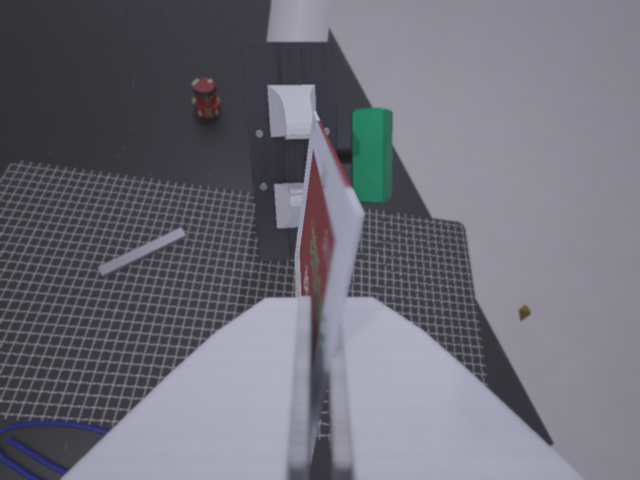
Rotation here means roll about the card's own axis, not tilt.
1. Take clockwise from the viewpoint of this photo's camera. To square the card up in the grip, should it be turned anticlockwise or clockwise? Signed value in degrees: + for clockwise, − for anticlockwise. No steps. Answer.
-8
